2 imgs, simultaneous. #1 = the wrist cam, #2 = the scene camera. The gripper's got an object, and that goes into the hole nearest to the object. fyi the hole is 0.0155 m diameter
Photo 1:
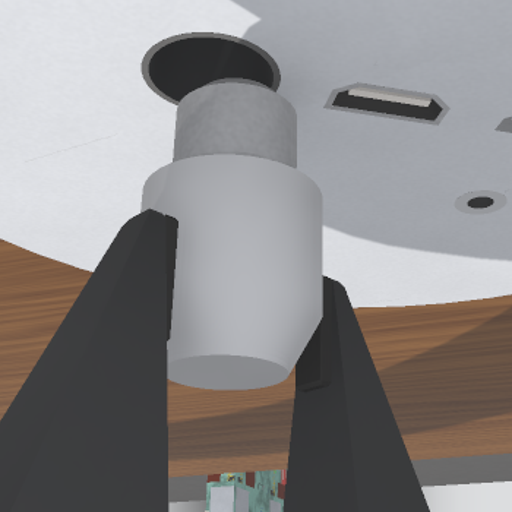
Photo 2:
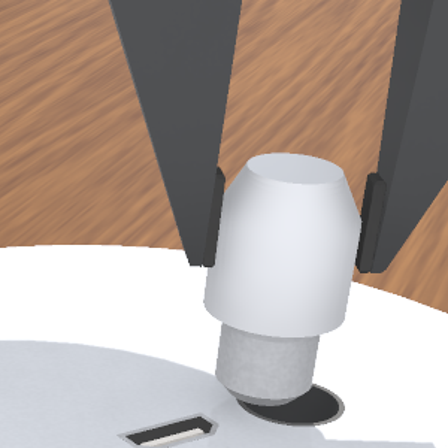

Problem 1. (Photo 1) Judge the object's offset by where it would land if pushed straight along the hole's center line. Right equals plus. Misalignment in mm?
3.5 mm
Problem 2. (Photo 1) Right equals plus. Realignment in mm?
-3.5 mm
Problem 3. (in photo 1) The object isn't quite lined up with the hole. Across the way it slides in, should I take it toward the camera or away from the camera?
toward
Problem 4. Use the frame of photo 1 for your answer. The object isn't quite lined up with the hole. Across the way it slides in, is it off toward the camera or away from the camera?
away
